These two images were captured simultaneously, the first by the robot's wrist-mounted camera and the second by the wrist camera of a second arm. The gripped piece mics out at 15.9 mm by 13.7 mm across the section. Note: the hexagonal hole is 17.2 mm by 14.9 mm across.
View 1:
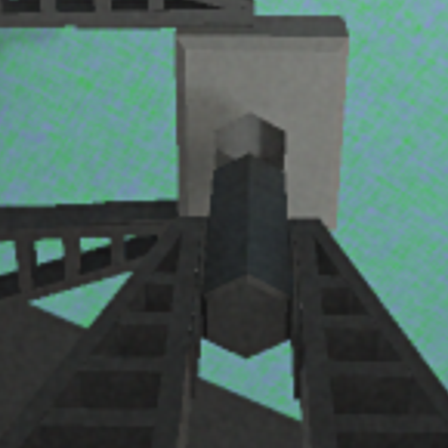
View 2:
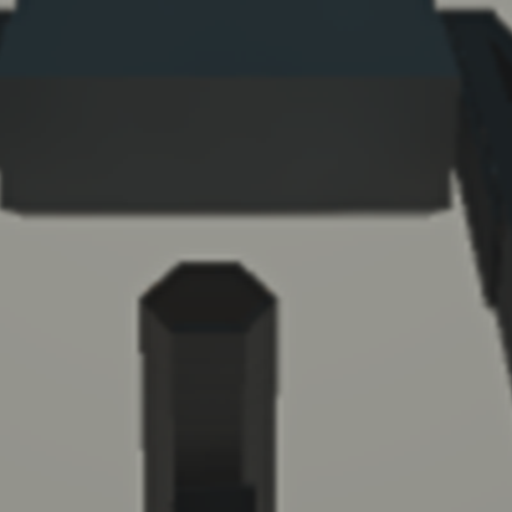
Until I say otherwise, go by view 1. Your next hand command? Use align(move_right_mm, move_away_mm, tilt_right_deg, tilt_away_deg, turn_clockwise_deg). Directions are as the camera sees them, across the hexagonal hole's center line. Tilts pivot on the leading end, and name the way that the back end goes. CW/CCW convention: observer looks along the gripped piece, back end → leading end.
align(0.0, 0.0, 0, 0, 0)
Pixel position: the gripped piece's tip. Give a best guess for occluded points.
(248,188)
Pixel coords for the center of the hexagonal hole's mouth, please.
(249,150)
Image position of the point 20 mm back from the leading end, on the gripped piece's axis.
(247,240)
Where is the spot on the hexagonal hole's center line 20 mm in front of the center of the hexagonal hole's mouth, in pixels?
(248,194)
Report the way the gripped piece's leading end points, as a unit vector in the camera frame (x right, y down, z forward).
[0.02, -0.47, 0.88]
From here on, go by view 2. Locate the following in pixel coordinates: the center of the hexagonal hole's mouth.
(208,154)
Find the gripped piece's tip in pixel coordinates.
(208,291)
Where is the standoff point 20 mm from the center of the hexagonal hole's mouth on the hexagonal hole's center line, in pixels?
(208,310)
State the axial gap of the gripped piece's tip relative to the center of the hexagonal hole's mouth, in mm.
17.4 mm
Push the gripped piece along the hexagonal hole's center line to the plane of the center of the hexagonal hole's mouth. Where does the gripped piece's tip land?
(208,154)
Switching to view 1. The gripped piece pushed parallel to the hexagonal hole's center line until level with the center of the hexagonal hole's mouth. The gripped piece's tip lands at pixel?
(249,150)
